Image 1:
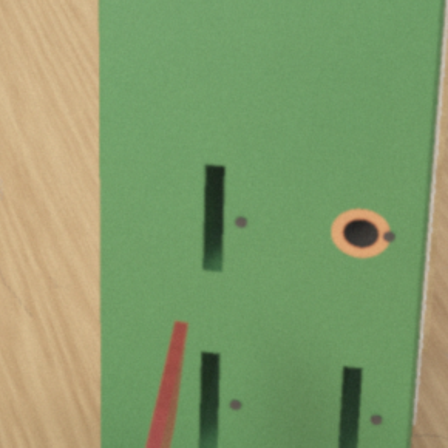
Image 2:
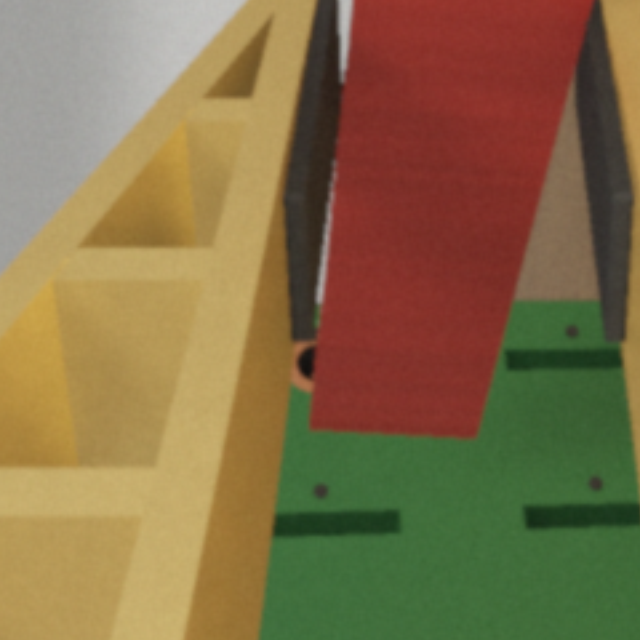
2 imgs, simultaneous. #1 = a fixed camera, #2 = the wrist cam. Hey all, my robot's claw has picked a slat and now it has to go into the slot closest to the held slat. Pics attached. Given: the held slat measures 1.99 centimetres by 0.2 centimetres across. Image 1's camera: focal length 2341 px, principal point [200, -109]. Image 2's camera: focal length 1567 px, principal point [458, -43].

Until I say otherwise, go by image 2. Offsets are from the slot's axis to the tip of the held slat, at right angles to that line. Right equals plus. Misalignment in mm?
6.6 mm
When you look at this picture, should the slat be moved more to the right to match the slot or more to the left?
left
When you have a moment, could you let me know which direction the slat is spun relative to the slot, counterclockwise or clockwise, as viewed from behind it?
Clockwise
